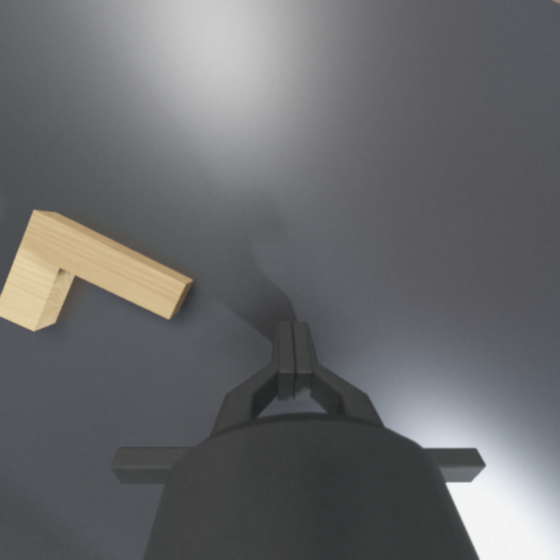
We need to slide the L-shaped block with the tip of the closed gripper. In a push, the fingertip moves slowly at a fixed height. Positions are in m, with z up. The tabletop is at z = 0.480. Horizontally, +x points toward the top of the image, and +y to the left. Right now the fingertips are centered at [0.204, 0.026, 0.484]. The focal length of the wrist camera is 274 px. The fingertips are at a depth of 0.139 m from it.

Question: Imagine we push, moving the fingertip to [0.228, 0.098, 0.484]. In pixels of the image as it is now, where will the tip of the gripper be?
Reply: [144, 290]

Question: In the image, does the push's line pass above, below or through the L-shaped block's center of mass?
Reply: Through it

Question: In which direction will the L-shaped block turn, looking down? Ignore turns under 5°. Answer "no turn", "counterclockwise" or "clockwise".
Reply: no turn

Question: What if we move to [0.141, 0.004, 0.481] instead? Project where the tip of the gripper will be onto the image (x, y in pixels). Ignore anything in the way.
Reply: [329, 441]

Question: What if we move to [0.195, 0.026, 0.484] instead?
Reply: [291, 352]

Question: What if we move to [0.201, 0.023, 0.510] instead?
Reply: [302, 363]
